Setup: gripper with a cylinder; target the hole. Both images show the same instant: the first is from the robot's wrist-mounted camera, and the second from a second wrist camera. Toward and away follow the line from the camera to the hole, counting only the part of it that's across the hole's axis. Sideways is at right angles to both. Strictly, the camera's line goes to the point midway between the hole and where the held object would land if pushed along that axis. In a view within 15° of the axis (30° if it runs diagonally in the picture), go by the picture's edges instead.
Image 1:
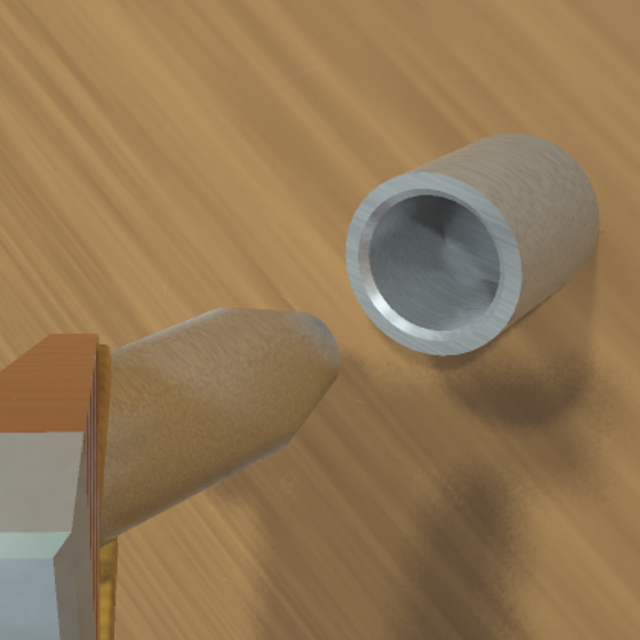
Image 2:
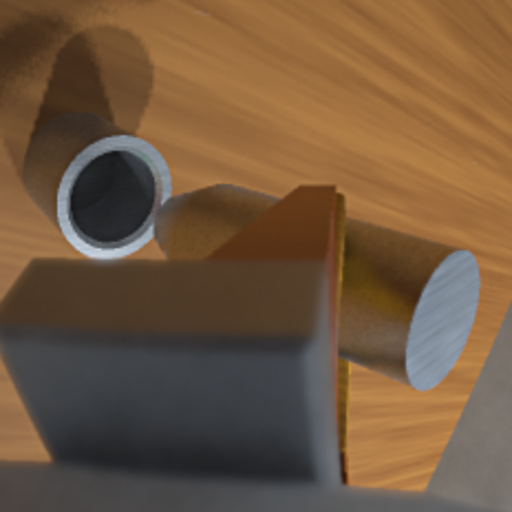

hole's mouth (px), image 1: (426, 267)
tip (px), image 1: (310, 349)
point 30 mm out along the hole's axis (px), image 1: (328, 324)
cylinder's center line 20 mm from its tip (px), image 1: (212, 395)
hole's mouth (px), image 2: (116, 198)
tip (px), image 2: (176, 223)
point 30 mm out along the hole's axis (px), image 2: (169, 239)
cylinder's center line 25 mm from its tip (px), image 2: (255, 253)
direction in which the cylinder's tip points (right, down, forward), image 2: [-0.81, -0.22, 0.54]
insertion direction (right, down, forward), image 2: [-0.71, -0.32, 0.63]
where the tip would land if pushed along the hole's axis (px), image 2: (118, 182)
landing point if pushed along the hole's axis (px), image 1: (415, 286)
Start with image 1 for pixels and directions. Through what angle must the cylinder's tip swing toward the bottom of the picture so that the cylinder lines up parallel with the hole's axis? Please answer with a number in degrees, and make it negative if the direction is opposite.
-5
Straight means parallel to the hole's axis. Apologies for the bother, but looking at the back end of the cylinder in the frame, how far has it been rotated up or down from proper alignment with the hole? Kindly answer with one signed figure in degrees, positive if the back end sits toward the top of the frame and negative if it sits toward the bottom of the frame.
+5°
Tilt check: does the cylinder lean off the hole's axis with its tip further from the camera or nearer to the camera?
nearer
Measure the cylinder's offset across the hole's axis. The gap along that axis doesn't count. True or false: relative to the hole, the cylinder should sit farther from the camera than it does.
False
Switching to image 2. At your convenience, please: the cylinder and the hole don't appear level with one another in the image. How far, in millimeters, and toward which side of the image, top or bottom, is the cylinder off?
Toward the top, 4.2 mm
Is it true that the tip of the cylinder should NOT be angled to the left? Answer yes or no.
yes
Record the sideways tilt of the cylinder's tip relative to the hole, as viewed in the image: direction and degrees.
Left, 9°
